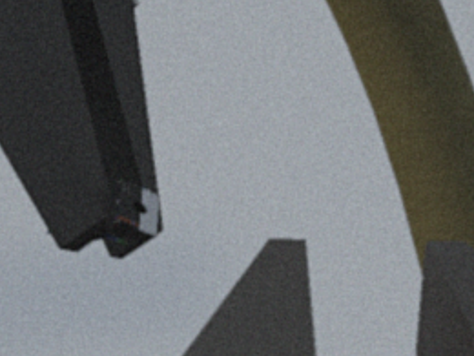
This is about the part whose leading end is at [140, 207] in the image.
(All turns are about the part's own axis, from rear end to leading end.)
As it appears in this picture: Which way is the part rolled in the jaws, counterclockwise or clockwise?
clockwise

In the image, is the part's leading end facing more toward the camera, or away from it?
toward

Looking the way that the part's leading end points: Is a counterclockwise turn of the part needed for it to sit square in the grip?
no
